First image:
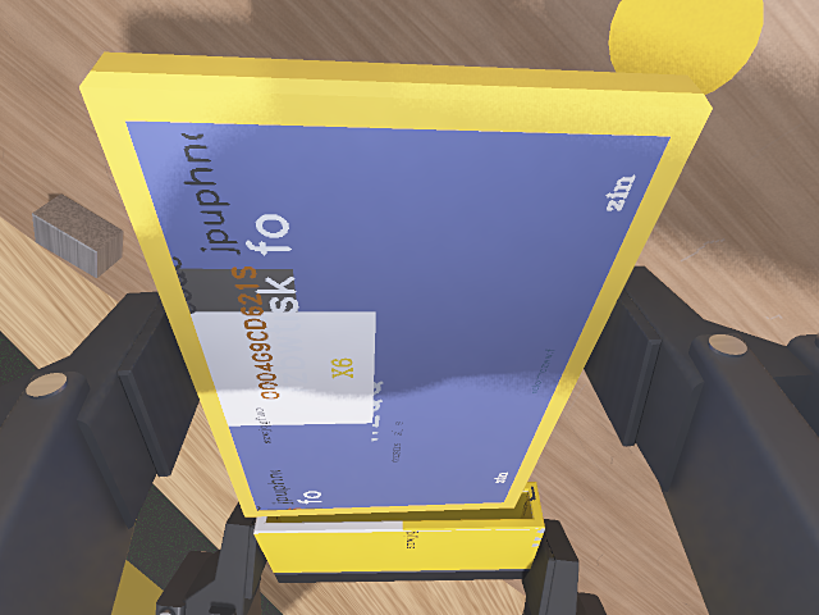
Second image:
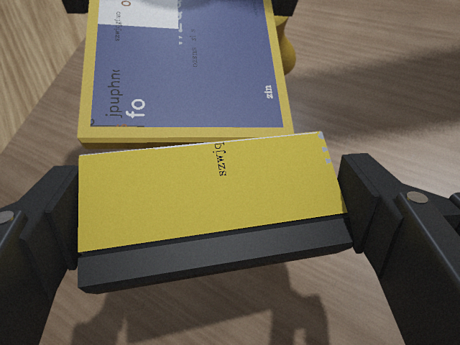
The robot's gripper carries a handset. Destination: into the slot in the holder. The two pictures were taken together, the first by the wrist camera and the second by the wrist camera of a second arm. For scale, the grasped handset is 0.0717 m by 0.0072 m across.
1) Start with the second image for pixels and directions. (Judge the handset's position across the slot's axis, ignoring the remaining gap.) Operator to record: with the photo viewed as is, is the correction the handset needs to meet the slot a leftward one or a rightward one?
Rightward
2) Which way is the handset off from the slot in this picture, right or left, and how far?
Left, 5 mm
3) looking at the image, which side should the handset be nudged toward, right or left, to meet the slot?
right
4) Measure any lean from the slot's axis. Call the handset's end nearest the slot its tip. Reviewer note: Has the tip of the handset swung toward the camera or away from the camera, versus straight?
The tip has swung 2° away from the camera.
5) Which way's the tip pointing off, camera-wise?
Away from the camera.
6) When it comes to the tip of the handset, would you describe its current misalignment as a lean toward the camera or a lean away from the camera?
Away
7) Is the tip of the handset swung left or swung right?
It's swung left.
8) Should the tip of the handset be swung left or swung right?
It should be swung right.
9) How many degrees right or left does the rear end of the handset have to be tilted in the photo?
5° left.
